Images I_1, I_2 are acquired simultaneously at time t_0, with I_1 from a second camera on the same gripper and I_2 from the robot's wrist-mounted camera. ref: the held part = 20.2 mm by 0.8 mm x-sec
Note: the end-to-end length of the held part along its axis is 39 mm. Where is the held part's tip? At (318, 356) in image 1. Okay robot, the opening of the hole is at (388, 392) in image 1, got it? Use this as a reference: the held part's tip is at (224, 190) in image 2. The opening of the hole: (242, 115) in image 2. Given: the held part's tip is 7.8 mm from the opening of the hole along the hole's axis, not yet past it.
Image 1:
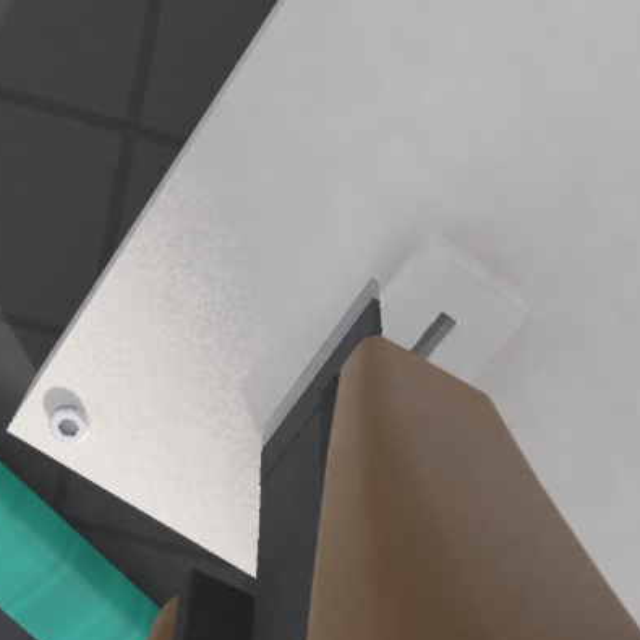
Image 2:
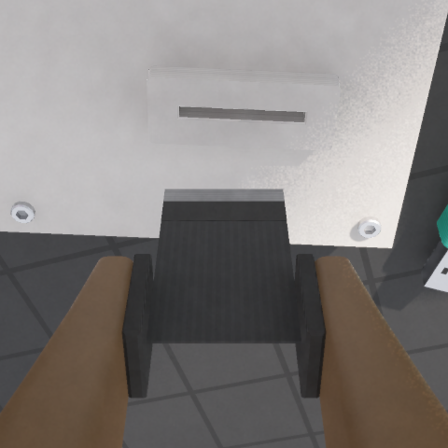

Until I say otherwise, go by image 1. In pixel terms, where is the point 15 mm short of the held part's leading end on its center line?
(318, 442)
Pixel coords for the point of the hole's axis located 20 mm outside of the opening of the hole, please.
(383, 492)
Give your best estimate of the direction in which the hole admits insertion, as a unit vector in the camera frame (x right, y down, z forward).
[0.07, -0.53, 0.85]
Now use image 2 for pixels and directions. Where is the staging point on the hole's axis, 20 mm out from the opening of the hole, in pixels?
(241, 183)
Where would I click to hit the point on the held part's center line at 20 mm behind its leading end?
(224, 258)
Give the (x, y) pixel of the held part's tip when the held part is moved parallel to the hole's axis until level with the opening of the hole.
(225, 165)
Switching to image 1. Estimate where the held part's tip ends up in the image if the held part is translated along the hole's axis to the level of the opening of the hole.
(323, 323)
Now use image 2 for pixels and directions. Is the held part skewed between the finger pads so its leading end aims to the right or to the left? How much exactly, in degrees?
0°
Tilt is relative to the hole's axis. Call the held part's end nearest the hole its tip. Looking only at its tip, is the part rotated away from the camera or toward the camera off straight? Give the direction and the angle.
Away from the camera, 6°
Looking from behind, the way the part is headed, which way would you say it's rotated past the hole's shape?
Counterclockwise.
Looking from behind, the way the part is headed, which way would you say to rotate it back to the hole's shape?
Clockwise.
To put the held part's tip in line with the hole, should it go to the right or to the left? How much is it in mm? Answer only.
2.7 mm right
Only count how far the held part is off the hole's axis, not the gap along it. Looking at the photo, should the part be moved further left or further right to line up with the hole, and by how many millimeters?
Further right, 2.7 mm
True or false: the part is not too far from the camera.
False
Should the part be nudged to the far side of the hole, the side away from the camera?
No
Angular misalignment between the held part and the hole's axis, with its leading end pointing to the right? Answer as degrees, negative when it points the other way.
-1
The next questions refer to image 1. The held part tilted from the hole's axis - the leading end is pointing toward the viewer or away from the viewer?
Toward
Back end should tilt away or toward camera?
toward
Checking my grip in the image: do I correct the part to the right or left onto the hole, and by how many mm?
Right, 7.5 mm
